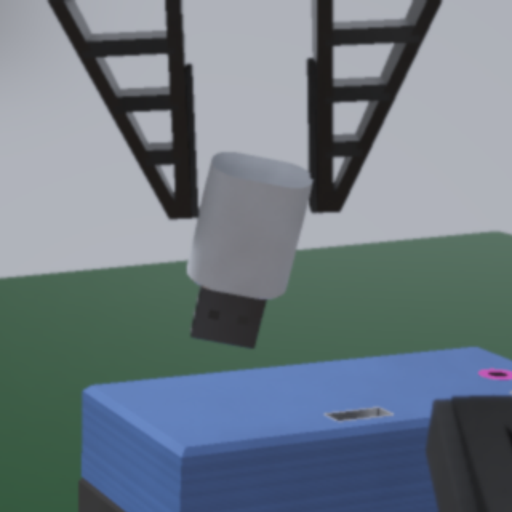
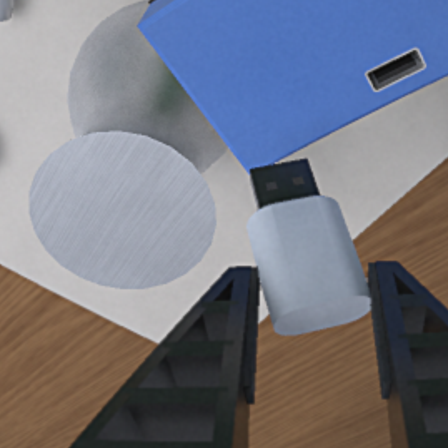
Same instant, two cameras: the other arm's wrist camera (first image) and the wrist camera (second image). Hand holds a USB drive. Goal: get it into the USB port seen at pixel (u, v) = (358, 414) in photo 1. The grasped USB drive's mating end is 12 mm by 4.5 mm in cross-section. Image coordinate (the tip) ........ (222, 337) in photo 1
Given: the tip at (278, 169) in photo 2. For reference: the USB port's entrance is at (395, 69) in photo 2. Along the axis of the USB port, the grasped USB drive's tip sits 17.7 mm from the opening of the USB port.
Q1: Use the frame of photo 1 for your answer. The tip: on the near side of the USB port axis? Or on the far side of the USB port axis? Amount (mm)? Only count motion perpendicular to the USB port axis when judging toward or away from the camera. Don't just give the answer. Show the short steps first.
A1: Photo 1: tip at (222, 337), USB port at (358, 414)
Photo 2: tip at (278, 169), USB port at (395, 69)
Let g be the gap along the axis, d the offset away from photo 1's camera, and s the offset to the right in photo 1
s ≈ -26.5 mm
In photo 1 it looks 12.3 mm out along the axis: 0.96 g + 0.28 d + 0.01 s = 12.3
In photo 2 it looks 4.8 mm out along the axis: 0.43 g - 0.73 d + 0.53 s = 4.8
Solving: g = 17.6 mm, d = -15.5 mm
Final answer: 15.5 mm to the near side

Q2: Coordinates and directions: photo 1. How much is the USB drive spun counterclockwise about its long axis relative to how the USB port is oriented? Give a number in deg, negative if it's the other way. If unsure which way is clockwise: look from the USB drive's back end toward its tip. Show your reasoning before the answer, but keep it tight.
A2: Across its tip, its midline runs from (190, 331) to (254, 343)
Matched to the USB port, that would run from (193, 340) to (251, 335)
So it's rolled about 27° clockwise
Final answer: -27

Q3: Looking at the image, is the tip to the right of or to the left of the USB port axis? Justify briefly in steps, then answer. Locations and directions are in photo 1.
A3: Tip at (222, 337), USB port at (358, 414)
Gap along the axis ≈ 17.7 mm
Pushed straight in, it lands at (218, 429)
Its miss has a component of 139.1 px left
Scale that way ≈ 5.26 px/mm
Offset = 139.1 / 5.26 = 26.4 mm
Final answer: left

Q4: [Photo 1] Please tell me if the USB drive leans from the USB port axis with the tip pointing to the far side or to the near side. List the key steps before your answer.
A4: If it were straight, the USB drive would be seen about 76° from end-on
It's seen about 59° from end-on
Its back end leans 76 - 59 = 17° to the near side, so its tip points to the far side
Final answer: far side

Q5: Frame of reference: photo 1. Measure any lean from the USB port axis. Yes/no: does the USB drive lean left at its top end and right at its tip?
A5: no

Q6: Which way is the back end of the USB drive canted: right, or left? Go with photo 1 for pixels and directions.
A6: It's canted right.
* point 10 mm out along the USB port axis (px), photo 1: (362, 364)
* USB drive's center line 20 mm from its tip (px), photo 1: (245, 241)
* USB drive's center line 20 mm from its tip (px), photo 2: (303, 249)
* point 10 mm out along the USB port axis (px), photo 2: (406, 87)
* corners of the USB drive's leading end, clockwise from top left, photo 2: (248, 167), (307, 156), (307, 171), (250, 182)
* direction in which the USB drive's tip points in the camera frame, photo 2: [-0.27, -0.84, 0.46]
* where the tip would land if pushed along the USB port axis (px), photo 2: (274, 129)

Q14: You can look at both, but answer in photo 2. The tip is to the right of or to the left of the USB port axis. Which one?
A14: left

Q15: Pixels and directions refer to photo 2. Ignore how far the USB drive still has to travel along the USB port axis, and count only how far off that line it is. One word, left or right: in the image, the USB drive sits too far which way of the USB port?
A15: left
